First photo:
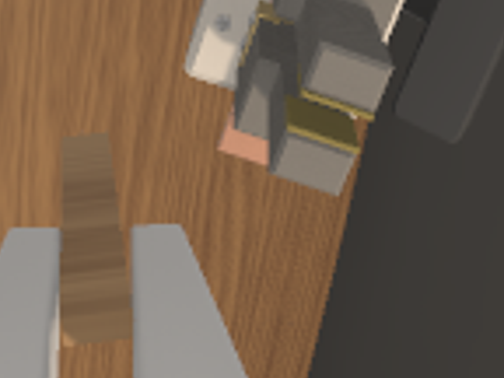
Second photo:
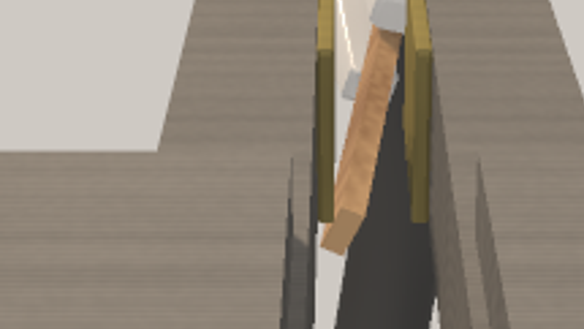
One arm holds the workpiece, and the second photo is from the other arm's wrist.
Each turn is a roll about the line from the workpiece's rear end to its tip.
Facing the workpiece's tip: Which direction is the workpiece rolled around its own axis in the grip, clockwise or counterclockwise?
Clockwise
